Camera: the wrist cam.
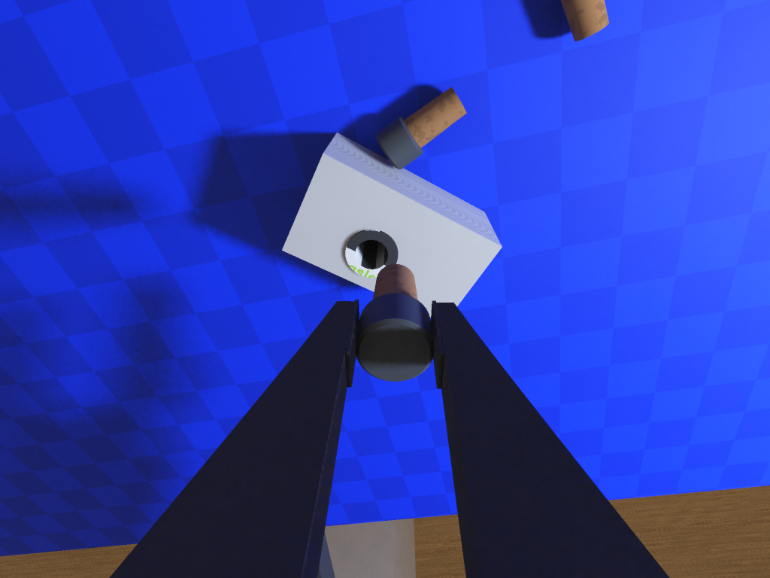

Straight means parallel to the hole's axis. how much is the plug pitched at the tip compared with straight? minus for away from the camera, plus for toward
-3°

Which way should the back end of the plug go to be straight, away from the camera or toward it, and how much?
Away from the camera, 3 degrees.

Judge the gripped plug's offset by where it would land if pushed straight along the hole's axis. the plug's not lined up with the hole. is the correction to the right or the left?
to the left

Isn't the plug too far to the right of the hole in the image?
Yes

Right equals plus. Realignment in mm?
-10 mm

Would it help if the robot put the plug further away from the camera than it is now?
Yes

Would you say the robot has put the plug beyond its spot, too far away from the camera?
No

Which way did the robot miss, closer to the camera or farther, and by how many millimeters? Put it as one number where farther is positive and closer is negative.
-14 mm
